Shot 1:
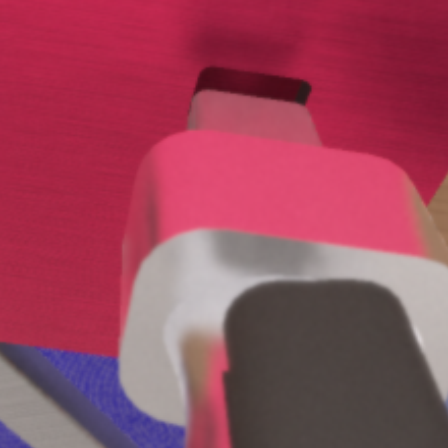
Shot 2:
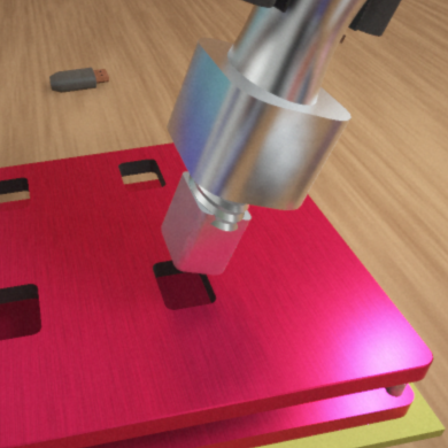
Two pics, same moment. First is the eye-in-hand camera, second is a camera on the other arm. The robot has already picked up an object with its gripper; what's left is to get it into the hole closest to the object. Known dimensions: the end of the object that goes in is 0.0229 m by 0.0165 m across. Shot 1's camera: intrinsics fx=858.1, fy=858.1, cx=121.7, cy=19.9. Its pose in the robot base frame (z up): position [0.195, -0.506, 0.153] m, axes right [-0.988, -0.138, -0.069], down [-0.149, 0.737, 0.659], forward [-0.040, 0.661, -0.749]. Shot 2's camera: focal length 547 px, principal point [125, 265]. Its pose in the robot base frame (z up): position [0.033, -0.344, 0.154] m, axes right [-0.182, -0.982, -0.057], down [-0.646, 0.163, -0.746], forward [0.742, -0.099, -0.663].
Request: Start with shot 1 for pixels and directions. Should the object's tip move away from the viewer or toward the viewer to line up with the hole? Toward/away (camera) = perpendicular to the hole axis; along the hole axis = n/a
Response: Away
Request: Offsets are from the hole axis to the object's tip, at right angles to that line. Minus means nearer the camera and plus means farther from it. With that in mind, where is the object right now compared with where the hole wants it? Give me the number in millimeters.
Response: -3.1 mm
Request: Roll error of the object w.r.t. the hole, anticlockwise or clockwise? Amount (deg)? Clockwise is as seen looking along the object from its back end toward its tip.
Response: 0°
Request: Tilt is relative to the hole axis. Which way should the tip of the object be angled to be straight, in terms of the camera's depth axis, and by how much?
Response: Toward the camera, 20°
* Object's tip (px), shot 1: [244, 132]
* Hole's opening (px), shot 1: [248, 101]
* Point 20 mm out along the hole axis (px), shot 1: [253, 177]
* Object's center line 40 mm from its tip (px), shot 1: [273, 259]
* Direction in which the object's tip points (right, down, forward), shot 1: [0.02, -0.36, 0.93]
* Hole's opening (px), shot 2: [183, 282]
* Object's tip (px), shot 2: [190, 251]
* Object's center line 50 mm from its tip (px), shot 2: [256, 105]
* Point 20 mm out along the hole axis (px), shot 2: [184, 234]
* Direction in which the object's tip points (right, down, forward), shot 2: [-0.28, 0.76, 0.59]
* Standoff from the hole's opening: 11.2 mm
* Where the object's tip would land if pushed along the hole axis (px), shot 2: [189, 276]
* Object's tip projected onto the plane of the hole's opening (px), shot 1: [242, 90]
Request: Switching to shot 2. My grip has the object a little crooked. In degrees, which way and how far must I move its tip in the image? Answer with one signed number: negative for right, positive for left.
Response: -19°
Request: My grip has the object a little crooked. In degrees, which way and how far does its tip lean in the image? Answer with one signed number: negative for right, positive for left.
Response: 19°
